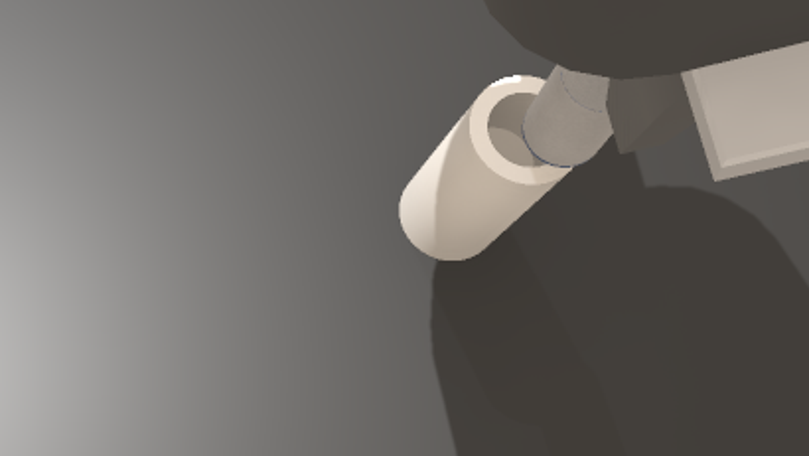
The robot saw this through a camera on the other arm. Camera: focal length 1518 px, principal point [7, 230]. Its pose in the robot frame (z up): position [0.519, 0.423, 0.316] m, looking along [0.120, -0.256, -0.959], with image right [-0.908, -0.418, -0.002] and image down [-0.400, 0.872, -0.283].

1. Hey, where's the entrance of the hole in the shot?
[527, 129]

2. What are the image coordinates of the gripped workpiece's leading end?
[562, 130]

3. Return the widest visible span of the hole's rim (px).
82 px

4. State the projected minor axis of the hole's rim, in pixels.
72 px

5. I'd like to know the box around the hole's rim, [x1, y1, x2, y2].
[487, 92, 567, 167]

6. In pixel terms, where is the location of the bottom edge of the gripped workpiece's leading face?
[565, 168]

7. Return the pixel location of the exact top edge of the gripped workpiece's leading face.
[558, 93]

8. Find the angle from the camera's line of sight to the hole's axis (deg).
27°

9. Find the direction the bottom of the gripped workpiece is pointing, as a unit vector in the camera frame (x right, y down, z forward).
[0.12, 0.25, 0.96]

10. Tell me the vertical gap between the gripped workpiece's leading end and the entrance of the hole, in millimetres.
2 mm

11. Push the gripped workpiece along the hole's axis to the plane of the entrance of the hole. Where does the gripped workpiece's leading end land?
[557, 135]

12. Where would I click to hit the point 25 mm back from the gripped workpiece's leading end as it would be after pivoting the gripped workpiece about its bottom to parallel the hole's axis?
[614, 78]

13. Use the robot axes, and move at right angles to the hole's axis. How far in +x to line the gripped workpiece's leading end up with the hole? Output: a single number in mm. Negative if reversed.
5

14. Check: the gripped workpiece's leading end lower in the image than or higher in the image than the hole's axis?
Lower

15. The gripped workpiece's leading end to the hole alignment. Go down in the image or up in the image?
Up

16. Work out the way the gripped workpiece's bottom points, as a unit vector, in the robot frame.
[-0.09, -0.07, -0.99]

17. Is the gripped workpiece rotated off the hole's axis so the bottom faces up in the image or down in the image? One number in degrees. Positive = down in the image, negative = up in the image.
-2

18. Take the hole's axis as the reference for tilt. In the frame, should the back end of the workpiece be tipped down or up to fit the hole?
up

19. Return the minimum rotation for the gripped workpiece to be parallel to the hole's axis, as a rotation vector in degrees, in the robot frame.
[4, -5, 0]
